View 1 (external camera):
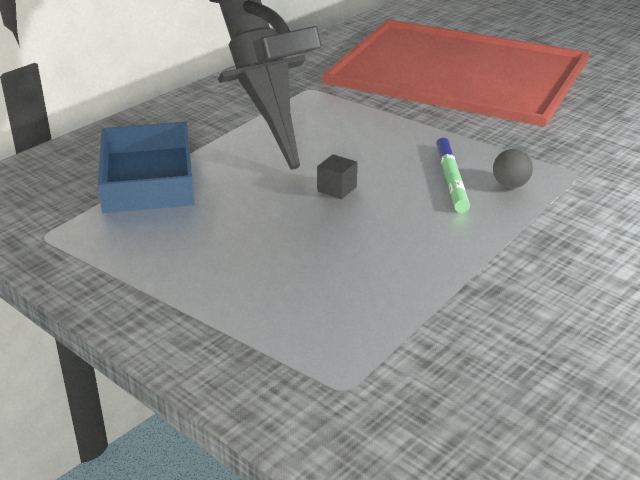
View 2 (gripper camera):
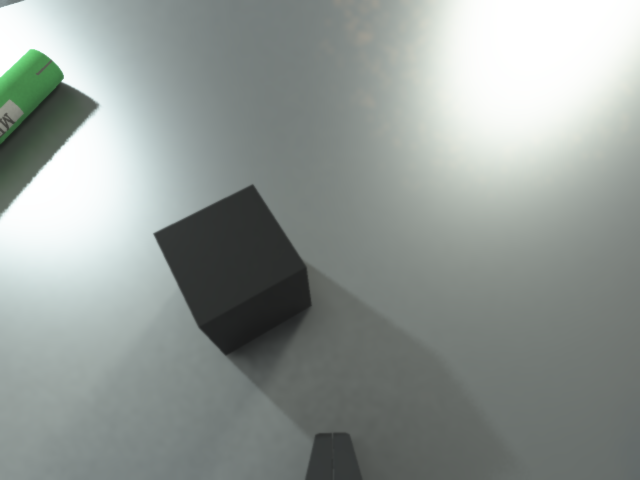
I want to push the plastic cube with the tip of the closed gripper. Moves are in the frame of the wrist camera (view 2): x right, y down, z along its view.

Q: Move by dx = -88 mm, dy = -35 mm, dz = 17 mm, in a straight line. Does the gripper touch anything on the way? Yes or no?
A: No
